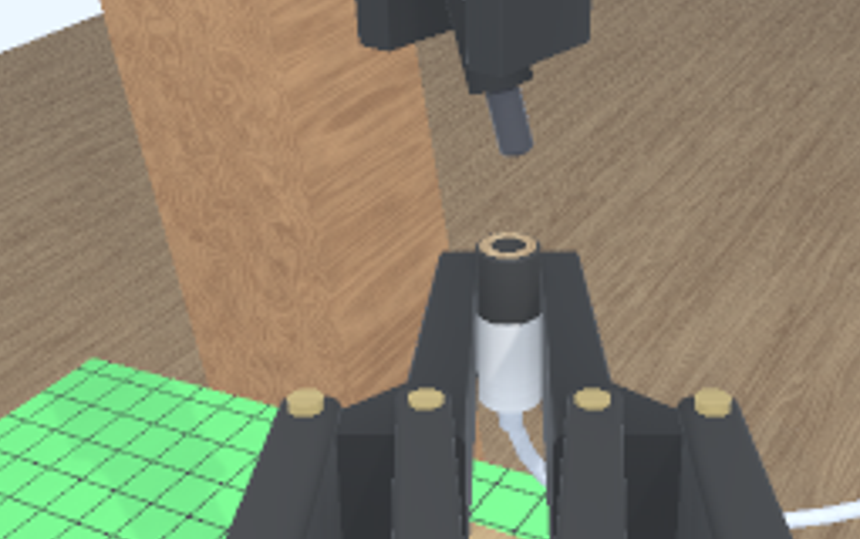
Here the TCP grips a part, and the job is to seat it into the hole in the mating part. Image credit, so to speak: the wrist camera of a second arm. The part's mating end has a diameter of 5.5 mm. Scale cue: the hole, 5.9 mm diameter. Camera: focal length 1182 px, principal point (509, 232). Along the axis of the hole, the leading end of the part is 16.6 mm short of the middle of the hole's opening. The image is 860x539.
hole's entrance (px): (508, 245)
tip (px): (518, 153)
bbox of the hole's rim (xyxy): [490, 237, 525, 253]
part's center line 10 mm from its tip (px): (502, 91)
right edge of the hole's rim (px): (525, 245)
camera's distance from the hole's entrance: 19.3 cm
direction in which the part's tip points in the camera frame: [0.24, 0.94, 0.24]
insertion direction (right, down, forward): [0.01, 0.90, 0.43]
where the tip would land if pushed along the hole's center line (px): (519, 248)
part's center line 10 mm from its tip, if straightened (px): (517, 92)

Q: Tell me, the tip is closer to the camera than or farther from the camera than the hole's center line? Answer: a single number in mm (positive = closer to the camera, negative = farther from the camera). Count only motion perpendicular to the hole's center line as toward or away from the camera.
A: 1.4

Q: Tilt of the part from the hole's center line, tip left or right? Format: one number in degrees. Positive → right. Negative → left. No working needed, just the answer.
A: 13

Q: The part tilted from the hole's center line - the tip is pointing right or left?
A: right

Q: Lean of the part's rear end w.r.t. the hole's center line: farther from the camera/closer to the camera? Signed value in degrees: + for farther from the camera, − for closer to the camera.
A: 11

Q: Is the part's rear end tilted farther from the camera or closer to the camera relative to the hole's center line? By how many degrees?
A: 11° farther
